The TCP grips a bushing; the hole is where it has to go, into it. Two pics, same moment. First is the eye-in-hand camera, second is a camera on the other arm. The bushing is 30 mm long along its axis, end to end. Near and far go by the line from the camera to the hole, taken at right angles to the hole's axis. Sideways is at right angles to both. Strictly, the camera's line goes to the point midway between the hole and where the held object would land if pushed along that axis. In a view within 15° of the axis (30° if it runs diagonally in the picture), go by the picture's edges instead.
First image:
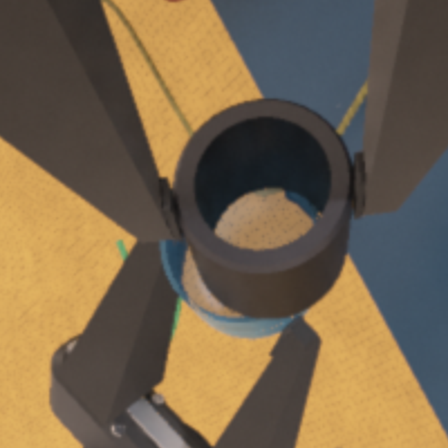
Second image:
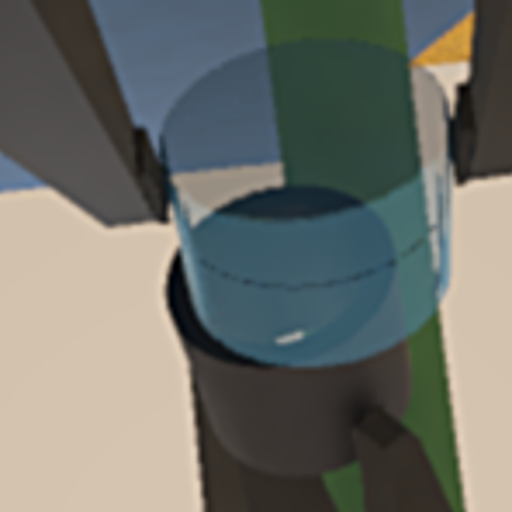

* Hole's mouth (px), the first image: (240, 240)
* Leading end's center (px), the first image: (270, 244)
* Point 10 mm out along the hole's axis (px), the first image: (234, 228)
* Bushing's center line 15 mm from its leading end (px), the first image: (266, 215)
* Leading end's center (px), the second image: (278, 272)
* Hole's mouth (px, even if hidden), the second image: (320, 271)
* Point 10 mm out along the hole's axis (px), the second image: (326, 323)
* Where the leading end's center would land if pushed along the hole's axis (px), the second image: (276, 259)
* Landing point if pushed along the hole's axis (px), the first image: (271, 247)
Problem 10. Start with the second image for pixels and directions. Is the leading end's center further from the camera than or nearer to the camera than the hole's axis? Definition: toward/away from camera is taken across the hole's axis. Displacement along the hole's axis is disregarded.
Further
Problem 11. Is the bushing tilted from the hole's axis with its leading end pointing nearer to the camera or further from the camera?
Nearer
